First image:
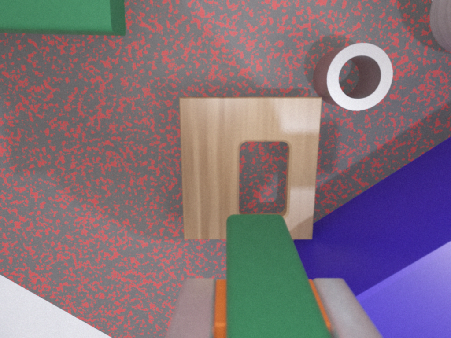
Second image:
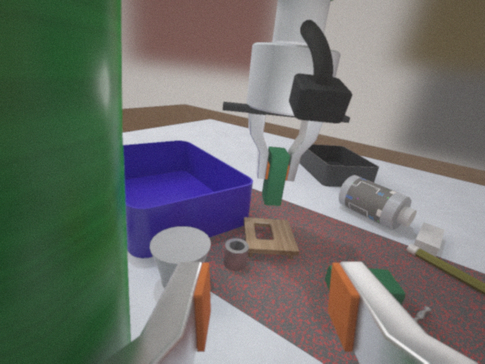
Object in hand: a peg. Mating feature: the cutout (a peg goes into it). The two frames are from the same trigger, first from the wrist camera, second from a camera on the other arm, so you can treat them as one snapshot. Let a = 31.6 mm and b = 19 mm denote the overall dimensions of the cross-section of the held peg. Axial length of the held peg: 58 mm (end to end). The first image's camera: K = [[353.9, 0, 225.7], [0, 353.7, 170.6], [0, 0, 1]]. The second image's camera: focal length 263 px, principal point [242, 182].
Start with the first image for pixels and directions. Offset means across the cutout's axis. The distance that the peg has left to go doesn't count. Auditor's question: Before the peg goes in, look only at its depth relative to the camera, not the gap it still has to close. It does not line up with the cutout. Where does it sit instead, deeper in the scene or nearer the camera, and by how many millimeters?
Deeper in the scene, 15.2 mm
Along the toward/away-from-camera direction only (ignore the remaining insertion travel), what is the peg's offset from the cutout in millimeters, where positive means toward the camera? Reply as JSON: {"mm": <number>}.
{"mm": -15.2}
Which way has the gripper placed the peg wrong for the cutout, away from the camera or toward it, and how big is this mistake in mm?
Away from the camera, 15.2 mm.
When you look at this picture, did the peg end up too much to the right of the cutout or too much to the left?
left
